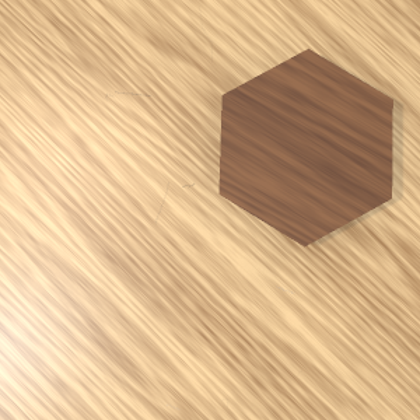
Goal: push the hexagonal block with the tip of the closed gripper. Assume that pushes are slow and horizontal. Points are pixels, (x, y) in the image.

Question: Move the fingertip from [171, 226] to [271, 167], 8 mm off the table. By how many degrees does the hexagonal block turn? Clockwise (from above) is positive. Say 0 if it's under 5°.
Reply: 0
